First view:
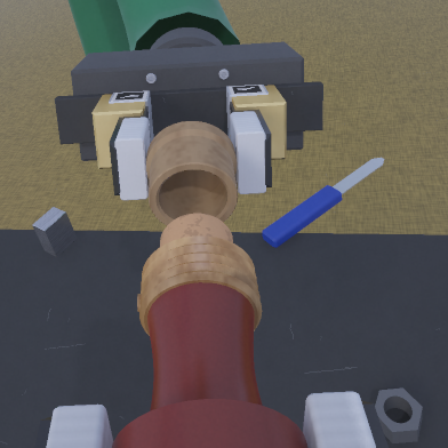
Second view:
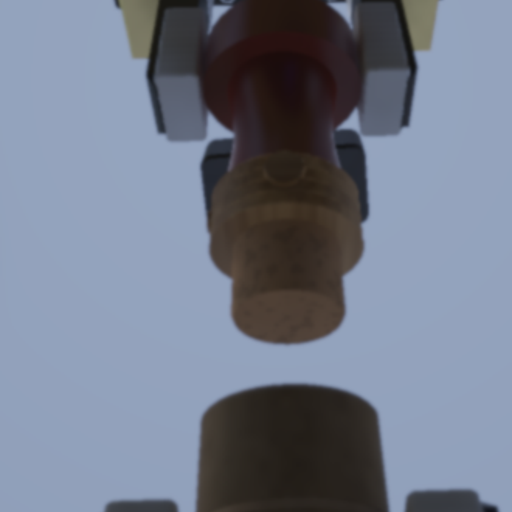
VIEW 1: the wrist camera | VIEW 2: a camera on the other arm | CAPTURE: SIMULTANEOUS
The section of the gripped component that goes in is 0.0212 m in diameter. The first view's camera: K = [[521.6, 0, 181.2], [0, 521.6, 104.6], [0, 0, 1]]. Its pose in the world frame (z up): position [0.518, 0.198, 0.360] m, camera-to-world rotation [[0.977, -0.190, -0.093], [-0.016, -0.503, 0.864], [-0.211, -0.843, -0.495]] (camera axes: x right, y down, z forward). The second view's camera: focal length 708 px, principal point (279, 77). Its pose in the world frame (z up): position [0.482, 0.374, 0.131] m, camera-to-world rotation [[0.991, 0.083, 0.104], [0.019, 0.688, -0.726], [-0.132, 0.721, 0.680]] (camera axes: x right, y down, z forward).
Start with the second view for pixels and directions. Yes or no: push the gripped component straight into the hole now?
Yes. It's lined up and straight, so push it straight in.
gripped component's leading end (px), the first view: (196, 239)
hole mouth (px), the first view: (193, 199)
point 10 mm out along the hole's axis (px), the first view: (194, 220)
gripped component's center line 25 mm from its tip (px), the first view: (200, 310)
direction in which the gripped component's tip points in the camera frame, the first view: [-0.02, -0.50, 0.87]
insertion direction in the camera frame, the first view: [-0.01, -0.50, 0.87]
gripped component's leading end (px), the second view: (288, 318)
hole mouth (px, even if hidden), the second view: (289, 420)
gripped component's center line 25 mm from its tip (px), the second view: (285, 206)
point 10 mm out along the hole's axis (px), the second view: (287, 360)
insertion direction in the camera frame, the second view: [0.02, 0.68, -0.73]
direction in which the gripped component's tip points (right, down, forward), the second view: [0.02, 0.69, -0.73]
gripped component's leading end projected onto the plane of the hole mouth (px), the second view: (291, 420)
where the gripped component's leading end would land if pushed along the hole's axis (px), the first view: (194, 199)
